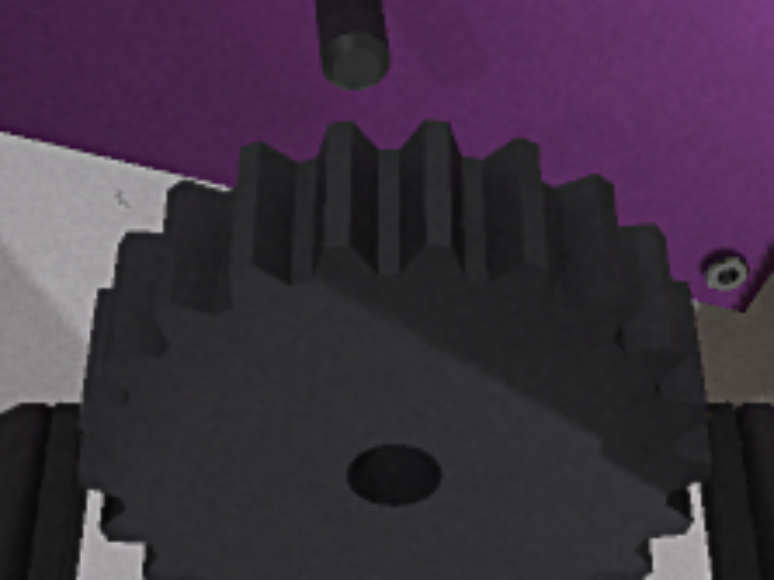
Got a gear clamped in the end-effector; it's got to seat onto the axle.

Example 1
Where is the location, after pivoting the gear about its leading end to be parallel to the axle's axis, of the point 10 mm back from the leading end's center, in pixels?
(407, 462)
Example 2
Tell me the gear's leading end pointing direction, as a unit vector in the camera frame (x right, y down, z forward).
[0.00, -0.76, 0.65]
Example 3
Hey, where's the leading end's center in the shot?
(394, 353)
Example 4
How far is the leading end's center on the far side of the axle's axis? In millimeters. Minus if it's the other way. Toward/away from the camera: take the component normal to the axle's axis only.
0
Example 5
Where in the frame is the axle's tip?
(356, 68)
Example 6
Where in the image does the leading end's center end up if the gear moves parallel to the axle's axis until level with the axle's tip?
(360, 69)
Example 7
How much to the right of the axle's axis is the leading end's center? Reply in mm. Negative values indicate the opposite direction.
0
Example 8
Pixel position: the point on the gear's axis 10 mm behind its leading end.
(394, 465)
